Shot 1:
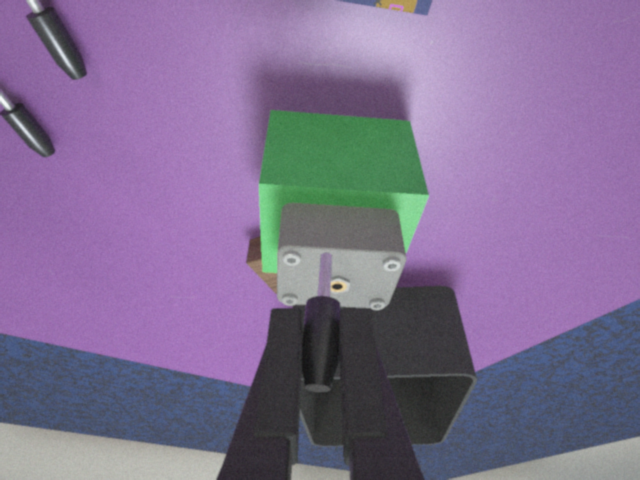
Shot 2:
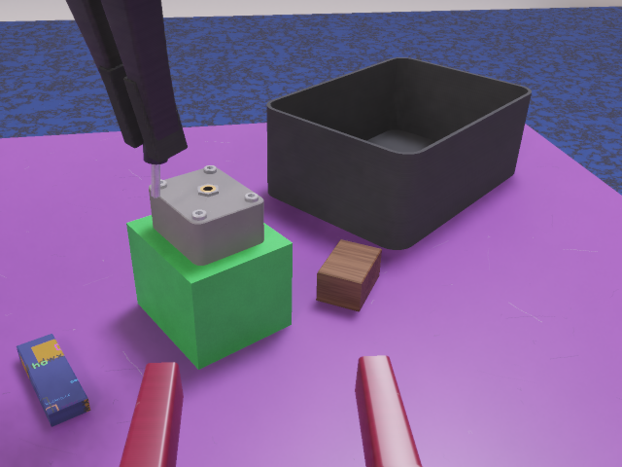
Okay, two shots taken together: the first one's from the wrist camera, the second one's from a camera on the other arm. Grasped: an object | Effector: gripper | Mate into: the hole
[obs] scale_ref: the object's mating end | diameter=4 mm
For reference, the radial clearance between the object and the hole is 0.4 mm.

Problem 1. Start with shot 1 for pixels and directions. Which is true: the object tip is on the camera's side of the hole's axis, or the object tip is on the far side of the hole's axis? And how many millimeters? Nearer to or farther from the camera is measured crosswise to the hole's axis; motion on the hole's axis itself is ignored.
camera's side, 31.3 mm
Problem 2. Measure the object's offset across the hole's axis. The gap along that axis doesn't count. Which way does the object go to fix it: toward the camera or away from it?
Away from the camera, 31.3 mm.
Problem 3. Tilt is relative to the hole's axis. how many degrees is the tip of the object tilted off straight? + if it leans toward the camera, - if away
+4.2°
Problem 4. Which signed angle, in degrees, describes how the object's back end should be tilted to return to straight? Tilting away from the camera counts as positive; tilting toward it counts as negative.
-4.2°
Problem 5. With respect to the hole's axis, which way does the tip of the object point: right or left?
right
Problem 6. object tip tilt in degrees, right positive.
3.5
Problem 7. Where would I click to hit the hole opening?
(337, 286)
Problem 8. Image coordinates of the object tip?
(326, 254)
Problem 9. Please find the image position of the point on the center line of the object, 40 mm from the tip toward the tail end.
(318, 378)
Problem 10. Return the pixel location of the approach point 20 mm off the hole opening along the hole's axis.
(338, 332)
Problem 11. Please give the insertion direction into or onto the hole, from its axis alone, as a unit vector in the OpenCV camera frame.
[0.01, -0.76, 0.65]
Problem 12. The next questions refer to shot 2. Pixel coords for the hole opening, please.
(208, 188)
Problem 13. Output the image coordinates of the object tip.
(155, 196)
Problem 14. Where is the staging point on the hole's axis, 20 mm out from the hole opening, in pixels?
(205, 150)
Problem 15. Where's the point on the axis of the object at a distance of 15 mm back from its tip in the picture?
(155, 165)
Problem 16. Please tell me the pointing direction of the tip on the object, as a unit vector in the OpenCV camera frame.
[-0.12, 0.85, 0.51]
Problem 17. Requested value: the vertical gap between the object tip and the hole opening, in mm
8.5 mm
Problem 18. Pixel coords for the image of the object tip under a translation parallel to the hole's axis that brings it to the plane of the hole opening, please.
(157, 213)
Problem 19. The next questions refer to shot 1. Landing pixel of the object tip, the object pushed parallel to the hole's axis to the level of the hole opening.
(326, 235)
